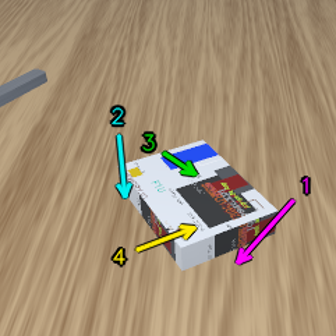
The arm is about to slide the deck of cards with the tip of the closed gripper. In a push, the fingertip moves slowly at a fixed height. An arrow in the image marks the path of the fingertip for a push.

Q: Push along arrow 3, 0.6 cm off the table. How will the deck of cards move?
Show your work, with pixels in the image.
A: The push goes from (164, 153) to (194, 173).
In the image, it goes mostly right.
The center of mass is at (193, 198).
The push's line passes above the center of mass.
Pushing right, above the center of mass, turns it clockwise.
Answer: It slides, and turns clockwise by about 15° (seen from above).
